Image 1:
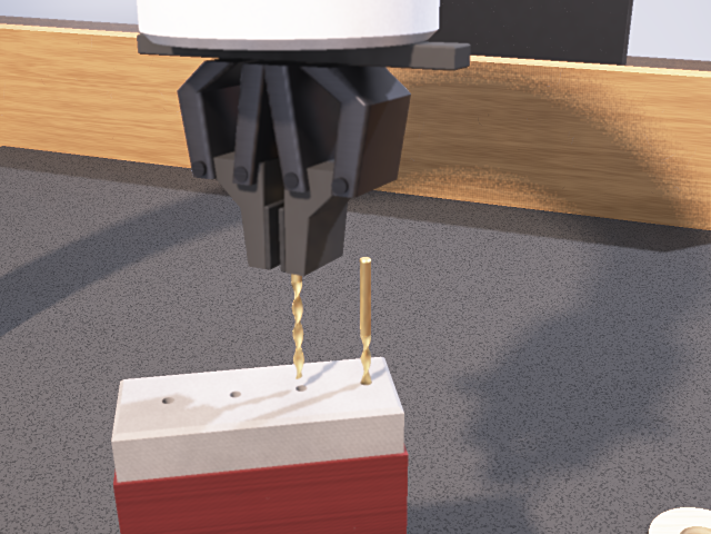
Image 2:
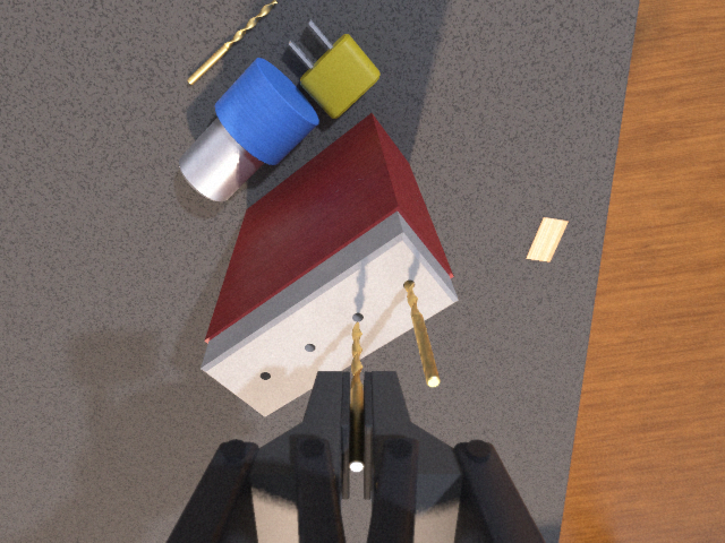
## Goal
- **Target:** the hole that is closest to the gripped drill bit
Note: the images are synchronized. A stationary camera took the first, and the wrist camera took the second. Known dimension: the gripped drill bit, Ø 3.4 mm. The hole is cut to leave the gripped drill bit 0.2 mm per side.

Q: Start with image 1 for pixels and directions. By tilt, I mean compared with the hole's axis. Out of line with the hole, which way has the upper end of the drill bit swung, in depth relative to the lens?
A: Away from the lens

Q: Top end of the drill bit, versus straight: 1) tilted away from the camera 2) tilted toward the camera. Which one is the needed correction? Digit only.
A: 2
